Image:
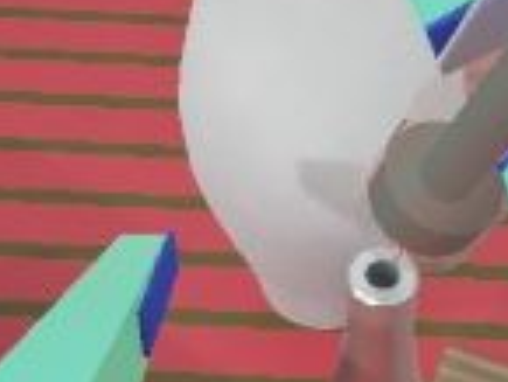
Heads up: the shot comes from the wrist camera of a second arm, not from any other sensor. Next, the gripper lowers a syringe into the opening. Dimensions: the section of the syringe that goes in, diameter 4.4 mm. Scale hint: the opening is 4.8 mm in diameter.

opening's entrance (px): (383, 274)
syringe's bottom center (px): (384, 252)
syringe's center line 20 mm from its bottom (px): (441, 181)
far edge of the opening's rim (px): (383, 259)
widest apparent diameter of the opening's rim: 36 px
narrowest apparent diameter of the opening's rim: 29 px
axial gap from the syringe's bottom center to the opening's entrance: 0.0032 m
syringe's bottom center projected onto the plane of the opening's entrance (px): (383, 267)
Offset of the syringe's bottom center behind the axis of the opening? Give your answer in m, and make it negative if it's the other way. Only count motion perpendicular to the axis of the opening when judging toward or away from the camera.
+0.0011
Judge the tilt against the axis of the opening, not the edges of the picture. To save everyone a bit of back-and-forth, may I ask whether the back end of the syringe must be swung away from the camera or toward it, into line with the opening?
Away
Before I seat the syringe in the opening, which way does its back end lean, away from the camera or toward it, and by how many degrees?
Toward the camera, by 12 degrees.
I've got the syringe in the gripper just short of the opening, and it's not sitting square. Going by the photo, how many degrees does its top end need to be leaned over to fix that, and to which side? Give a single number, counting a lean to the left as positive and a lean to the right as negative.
17°
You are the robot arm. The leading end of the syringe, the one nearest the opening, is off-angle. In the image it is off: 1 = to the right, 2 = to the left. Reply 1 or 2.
2
